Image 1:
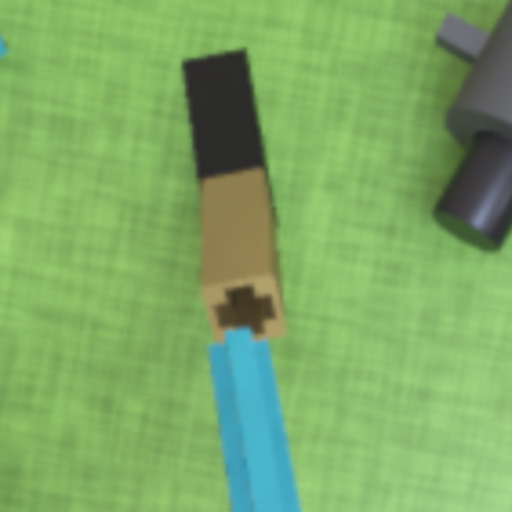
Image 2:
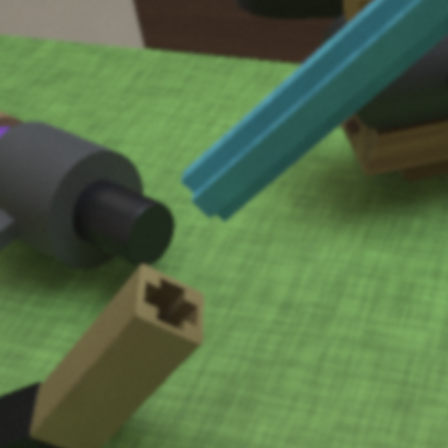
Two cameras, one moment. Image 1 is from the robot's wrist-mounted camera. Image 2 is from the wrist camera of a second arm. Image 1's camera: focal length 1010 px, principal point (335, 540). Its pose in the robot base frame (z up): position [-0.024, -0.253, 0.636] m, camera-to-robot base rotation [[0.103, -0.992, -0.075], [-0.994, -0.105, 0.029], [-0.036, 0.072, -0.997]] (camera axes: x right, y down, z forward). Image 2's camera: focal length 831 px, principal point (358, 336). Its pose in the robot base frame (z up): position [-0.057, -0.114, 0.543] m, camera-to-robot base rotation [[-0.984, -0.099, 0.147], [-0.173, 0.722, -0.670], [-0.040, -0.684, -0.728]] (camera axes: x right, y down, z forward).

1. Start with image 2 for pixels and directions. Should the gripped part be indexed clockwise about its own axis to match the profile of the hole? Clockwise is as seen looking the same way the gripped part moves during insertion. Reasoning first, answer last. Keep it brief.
Across its tip, its midline runs from (182, 176) to (225, 216)
Matched to the hole, that would run from (181, 179) to (226, 213)
So it's rolled about 11° clockwise
Answer: No
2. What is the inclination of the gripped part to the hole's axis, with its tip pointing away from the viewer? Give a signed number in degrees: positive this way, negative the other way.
-7
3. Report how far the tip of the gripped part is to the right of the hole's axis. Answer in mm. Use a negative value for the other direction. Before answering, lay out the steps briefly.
Tip at (204, 196), hole at (171, 303)
Gap along the axis ≈ 25.8 mm
Pushed straight in, it lands at (130, 284)
Its miss has a component of 43.6 px to the left
Scale that way ≈ 5.21 px/mm
Offset = 43.6 / 5.21 = 8.4 mm
Answer: -8.4
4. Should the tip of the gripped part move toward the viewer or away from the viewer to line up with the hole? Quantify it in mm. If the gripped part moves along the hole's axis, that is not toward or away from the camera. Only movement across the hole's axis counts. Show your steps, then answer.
Image 2: tip at (204, 196), hole at (171, 303)
Image 1: tip at (238, 351), hole at (245, 312)
Let g be the gap along the axis, d the offset away from image 2's camera, and s the offset to the right in image 2
s ≈ -8.4 mm
In image 2 it looks 18.1 mm out along the axis: 0.79 g + 0.61 d + 0.02 s = 18.1
In image 1 it looks -1.5 mm across the axis (right is positive): 0.97 d - 0.23 s = -1.5
Solving: g = 25.9 mm, d = -3.5 mm
Answer: Away, 3.5 mm
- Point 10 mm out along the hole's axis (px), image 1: (246, 340)
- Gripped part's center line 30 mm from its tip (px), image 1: (260, 482)
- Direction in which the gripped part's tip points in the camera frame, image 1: [-0.17, -0.81, 0.55]
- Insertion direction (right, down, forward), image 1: [-0.09, -0.72, 0.69]
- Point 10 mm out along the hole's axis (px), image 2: (199, 273)
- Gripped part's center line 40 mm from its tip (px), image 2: (376, 47)
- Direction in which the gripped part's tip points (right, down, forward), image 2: [-0.76, 0.54, 0.37]
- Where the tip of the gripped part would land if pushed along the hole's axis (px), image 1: (235, 273)
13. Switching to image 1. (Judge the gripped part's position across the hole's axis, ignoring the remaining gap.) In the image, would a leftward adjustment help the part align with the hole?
No
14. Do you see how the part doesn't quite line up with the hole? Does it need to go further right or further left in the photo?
It needs to go further right.
